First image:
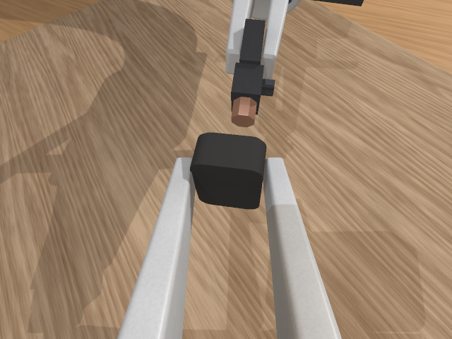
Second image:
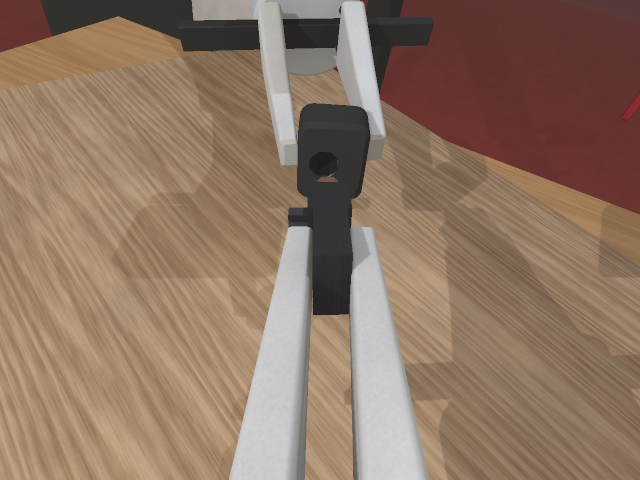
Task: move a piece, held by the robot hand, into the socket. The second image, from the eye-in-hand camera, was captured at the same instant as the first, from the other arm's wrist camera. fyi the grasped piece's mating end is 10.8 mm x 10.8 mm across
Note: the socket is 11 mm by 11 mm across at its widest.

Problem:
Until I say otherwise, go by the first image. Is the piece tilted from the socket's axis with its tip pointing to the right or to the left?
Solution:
right
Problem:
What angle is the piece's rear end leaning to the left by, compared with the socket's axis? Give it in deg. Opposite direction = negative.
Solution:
1.9
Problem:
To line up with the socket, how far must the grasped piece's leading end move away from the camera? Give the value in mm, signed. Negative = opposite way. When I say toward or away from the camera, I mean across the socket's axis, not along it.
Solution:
1.8
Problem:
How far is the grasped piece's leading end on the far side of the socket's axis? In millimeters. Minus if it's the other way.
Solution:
-1.8
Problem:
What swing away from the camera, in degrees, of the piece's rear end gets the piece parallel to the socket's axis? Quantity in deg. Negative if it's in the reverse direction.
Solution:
9.3
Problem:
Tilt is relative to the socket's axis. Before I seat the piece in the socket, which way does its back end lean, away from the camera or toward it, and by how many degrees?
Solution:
Toward the camera, by 9.3 degrees.
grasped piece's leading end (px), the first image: (242, 121)
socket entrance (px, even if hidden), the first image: (240, 157)
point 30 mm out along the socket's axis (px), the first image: (248, 105)
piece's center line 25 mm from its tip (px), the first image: (248, 77)
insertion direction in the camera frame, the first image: [-0.15, 0.86, -0.49]
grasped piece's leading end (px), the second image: (327, 189)
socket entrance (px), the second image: (324, 164)
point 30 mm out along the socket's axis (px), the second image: (323, 215)
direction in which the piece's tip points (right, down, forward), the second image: [-0.02, -0.60, 0.80]
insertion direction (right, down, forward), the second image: [0.01, -0.72, 0.70]
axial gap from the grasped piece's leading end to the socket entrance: 18.4 mm
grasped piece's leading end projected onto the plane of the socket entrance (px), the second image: (327, 160)
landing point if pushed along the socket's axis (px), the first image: (237, 154)
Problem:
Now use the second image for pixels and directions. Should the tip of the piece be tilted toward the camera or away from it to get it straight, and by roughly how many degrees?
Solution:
Toward the camera, 9.4°
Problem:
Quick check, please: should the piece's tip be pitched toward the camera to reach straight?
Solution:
Yes
